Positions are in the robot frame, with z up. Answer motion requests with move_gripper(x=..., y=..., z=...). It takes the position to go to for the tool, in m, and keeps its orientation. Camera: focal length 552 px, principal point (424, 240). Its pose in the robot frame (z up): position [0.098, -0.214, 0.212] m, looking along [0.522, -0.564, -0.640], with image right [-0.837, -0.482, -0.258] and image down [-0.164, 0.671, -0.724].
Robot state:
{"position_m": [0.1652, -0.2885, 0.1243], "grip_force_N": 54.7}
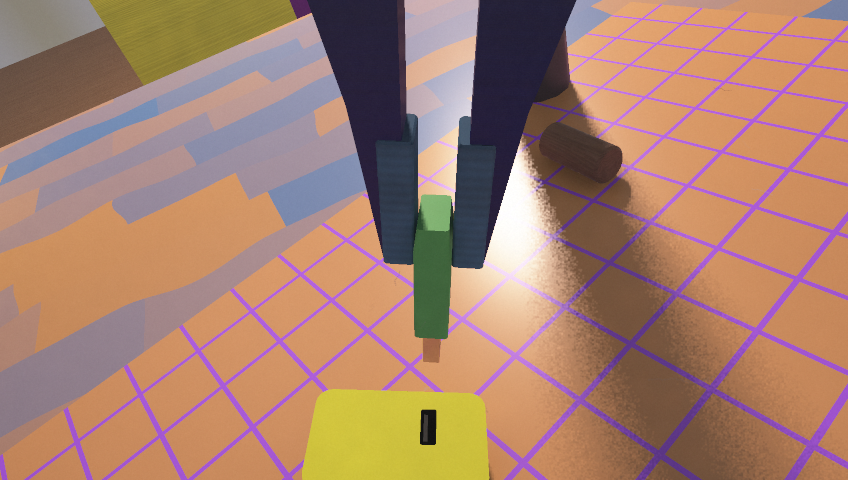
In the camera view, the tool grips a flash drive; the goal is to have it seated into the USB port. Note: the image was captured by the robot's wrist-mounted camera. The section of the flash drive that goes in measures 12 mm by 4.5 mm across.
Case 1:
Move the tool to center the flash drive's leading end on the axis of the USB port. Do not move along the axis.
move_gripper(x=0.1657, y=-0.2878, z=0.1245)
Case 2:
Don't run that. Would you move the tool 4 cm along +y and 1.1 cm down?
move_gripper(x=0.1652, y=-0.2485, z=0.1133)
